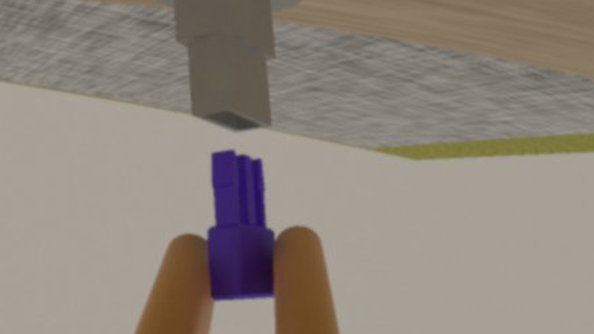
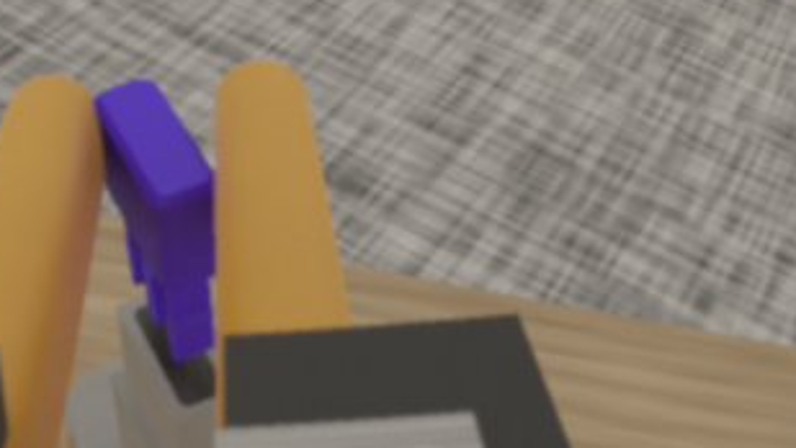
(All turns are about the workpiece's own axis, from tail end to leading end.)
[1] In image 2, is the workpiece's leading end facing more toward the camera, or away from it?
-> away

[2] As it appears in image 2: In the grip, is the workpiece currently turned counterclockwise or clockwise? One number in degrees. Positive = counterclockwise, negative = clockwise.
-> 22.6
